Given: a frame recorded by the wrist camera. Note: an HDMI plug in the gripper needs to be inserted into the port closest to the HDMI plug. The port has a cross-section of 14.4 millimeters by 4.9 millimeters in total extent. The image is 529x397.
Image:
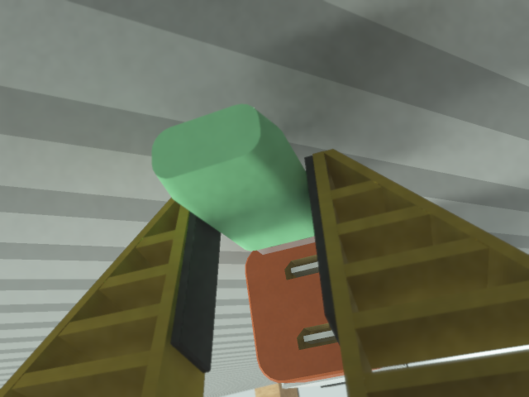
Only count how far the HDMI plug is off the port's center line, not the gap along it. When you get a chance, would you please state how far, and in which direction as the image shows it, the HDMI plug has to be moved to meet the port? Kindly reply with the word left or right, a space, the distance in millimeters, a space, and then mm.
left 3.0 mm

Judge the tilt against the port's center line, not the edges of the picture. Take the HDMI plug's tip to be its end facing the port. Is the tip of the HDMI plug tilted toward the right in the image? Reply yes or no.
yes

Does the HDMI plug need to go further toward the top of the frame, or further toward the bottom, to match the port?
Further toward the top

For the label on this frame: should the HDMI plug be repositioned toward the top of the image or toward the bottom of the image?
Top
